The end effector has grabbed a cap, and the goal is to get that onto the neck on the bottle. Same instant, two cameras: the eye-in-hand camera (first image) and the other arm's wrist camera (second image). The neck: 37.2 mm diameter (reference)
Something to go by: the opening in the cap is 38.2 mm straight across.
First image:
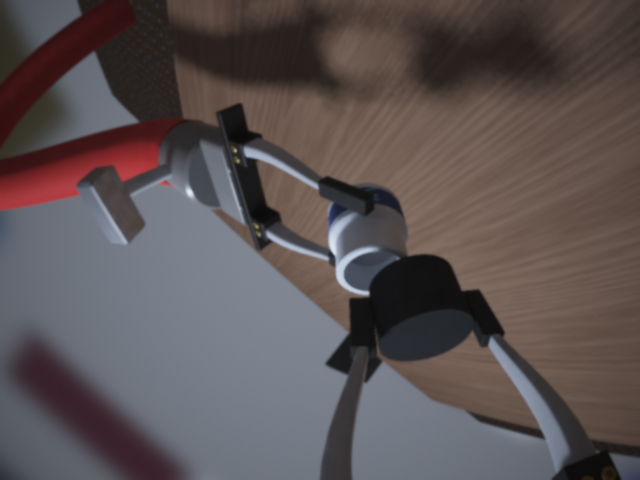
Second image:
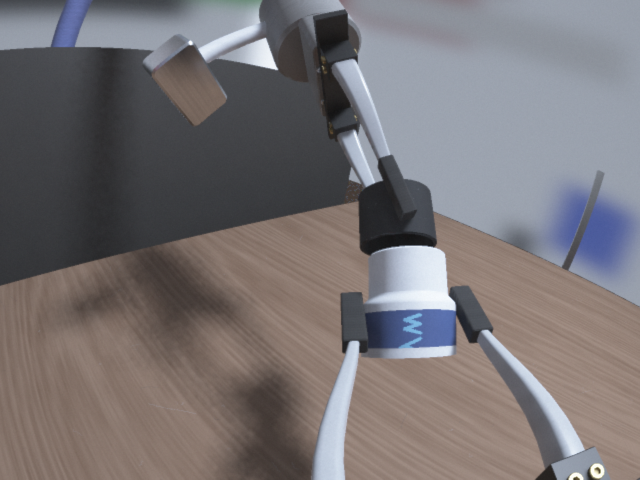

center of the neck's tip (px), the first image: (373, 272)
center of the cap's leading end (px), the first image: (411, 284)
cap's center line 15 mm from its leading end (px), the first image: (419, 310)
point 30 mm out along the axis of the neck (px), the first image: (380, 324)
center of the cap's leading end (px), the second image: (398, 246)
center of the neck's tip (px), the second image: (406, 256)
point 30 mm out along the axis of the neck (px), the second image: (403, 199)
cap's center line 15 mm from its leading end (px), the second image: (396, 221)
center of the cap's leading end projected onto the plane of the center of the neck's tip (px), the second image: (399, 265)
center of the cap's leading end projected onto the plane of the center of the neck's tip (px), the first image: (408, 269)
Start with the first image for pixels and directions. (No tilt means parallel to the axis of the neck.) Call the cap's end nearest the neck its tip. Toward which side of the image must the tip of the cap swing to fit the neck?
Right
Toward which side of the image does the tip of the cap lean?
Left
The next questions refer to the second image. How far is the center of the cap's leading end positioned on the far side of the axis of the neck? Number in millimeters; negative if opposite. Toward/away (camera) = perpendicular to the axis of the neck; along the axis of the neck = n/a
17
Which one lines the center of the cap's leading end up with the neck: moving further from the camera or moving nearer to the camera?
nearer
